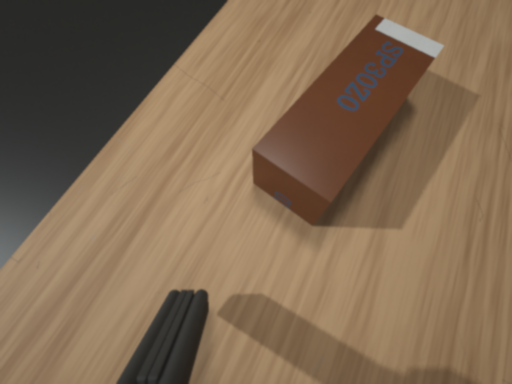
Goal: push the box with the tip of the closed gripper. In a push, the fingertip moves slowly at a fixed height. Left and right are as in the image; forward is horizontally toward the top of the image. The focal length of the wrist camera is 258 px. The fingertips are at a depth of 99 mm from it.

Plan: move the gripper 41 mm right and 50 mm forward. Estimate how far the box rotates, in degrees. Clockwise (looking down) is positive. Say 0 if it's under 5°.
0

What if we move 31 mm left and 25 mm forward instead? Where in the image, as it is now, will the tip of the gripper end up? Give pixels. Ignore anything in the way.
(121, 238)

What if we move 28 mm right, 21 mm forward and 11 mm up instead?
(261, 241)

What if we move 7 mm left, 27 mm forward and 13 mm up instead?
(168, 225)
